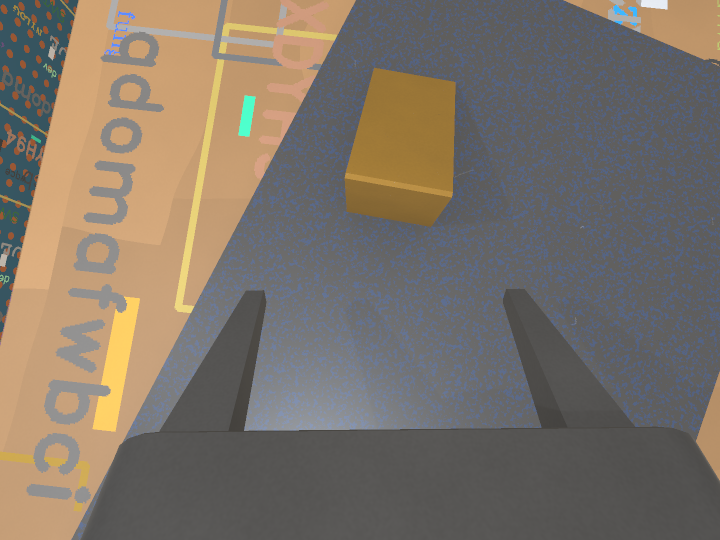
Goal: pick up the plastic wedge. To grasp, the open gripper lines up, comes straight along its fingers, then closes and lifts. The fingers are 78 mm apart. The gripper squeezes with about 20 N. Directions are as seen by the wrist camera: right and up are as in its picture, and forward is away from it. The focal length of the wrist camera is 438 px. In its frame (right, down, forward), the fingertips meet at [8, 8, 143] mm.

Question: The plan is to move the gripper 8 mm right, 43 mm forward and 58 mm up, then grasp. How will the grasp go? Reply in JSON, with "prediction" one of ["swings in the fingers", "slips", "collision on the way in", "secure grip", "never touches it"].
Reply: {"prediction": "secure grip"}

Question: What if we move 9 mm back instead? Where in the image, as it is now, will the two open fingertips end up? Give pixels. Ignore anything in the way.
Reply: [258, 297] and [514, 295]

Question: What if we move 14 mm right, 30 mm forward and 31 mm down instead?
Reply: [316, 369] and [513, 368]

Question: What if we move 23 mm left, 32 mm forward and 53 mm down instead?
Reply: [225, 423] and [421, 421]
